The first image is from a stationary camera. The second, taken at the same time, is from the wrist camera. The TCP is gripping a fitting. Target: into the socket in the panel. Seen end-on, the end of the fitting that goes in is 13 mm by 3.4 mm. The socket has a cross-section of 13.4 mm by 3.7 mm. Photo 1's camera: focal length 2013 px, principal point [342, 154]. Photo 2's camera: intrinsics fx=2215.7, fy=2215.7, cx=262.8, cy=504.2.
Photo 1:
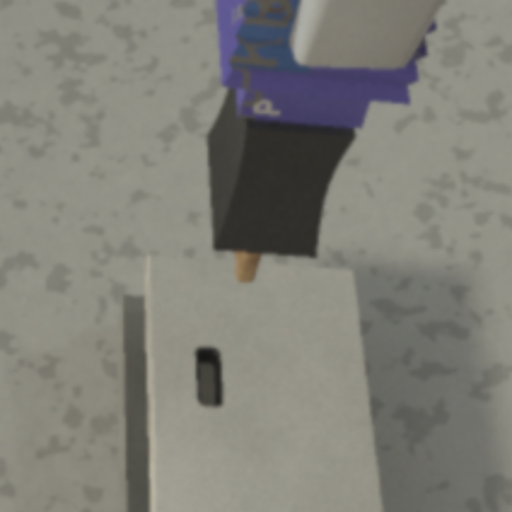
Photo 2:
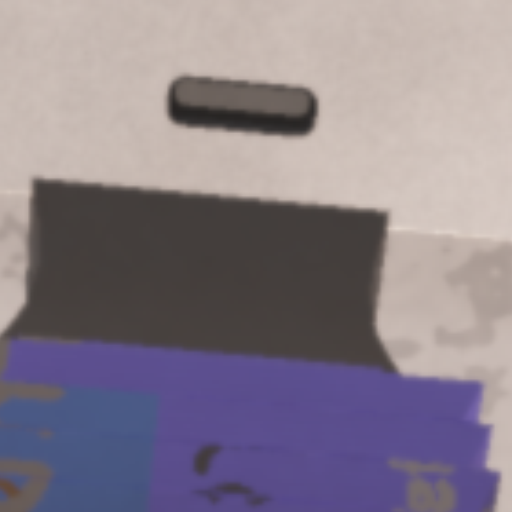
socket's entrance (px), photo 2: [242, 106]
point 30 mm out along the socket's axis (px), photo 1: [237, 278]
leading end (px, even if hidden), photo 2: [207, 224]
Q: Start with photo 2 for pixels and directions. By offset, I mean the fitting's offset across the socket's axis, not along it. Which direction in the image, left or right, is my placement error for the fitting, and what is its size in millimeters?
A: Left, 2.5 mm
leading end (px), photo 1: [243, 256]
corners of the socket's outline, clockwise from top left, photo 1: [198, 348], [217, 350], [220, 404], [201, 403]
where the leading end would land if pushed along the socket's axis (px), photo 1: [212, 366]
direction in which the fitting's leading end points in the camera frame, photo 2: [0.00, -0.48, 0.88]
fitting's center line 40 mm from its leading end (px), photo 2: [191, 439]
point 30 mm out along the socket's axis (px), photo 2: [236, 219]
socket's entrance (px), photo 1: [209, 376]
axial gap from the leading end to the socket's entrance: 33.4 mm
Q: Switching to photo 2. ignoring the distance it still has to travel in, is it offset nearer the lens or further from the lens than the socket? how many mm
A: nearer the lens, 0.8 mm
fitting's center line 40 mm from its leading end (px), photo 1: [286, 106]
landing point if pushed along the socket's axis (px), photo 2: [217, 97]
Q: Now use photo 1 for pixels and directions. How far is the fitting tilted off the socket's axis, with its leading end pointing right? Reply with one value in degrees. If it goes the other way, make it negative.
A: 0
